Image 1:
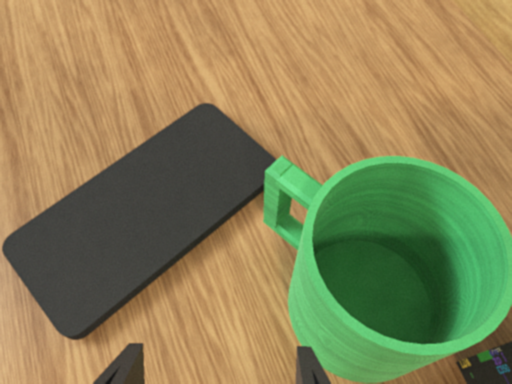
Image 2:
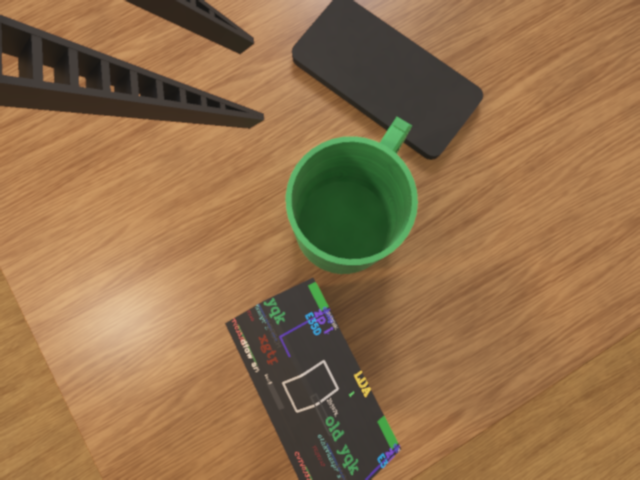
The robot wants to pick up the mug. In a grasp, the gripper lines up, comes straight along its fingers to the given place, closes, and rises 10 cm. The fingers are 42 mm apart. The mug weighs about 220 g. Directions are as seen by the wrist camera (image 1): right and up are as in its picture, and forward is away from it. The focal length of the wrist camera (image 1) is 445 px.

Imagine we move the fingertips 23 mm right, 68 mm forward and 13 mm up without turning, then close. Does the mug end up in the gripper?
No.

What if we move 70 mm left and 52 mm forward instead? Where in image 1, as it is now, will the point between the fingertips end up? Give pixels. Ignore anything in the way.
[51, 314]

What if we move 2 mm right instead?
[227, 365]

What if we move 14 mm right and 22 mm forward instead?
[268, 339]

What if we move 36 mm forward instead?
[228, 325]

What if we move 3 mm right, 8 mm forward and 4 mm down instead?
[232, 367]

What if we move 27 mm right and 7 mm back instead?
[321, 376]
